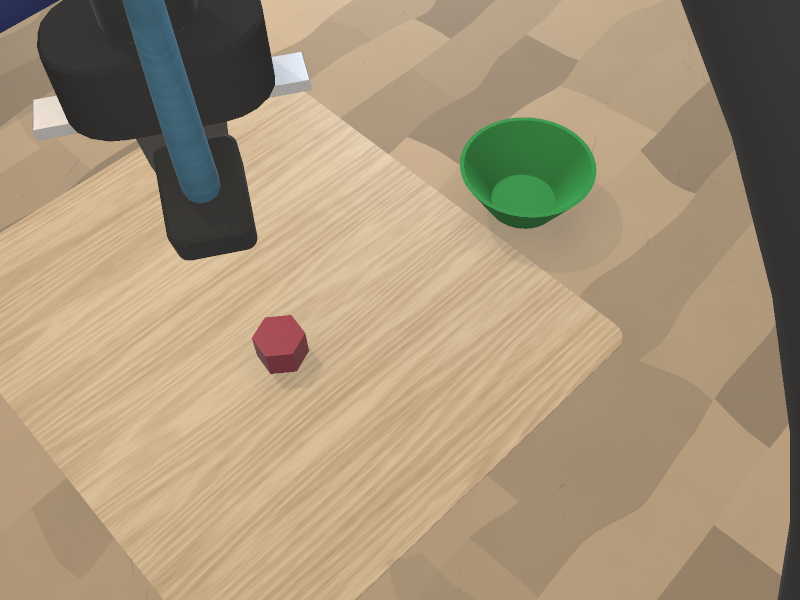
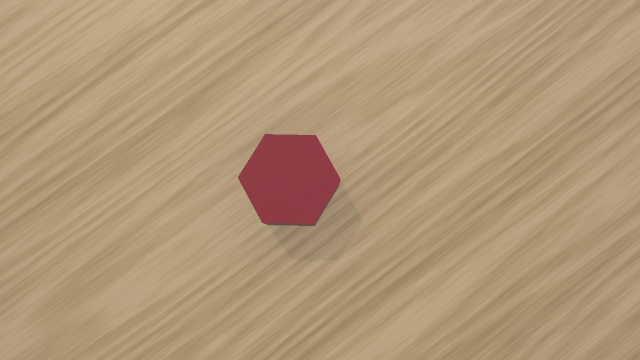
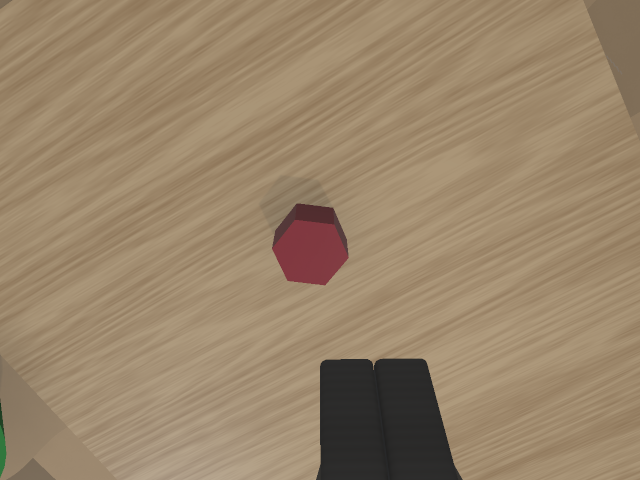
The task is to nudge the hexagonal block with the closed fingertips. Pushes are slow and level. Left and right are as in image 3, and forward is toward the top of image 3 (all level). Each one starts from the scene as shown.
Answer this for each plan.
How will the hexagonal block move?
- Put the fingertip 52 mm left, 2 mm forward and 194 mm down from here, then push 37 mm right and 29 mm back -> It slides, and turns clockwise by about 30° (seen from above).
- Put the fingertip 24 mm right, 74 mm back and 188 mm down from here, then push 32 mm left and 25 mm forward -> It slides along with almost no turn.
